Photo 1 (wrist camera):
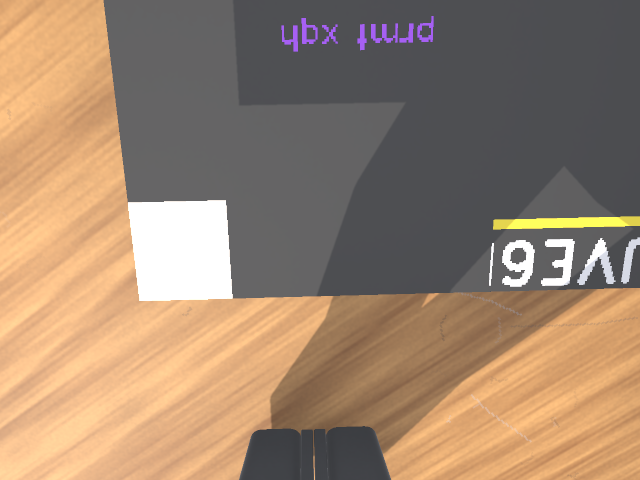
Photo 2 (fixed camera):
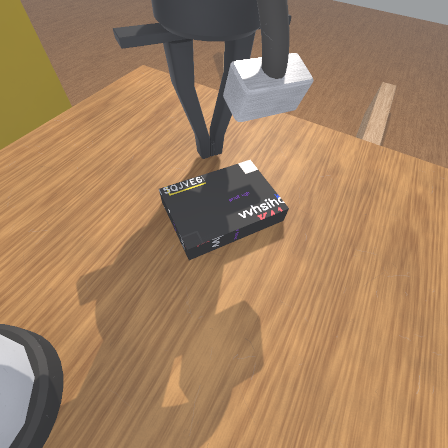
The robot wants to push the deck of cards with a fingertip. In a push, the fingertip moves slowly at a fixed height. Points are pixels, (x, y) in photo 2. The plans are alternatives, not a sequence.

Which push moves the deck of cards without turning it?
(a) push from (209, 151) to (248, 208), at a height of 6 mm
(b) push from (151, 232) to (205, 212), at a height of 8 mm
(b)
